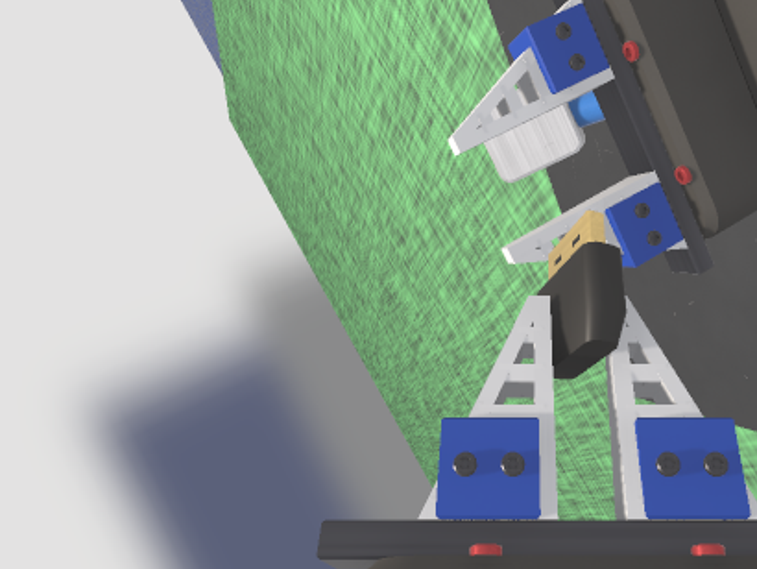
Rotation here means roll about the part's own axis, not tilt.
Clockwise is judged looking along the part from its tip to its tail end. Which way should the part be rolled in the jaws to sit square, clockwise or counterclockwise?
clockwise

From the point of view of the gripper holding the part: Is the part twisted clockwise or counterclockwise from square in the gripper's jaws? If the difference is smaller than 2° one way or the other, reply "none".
clockwise
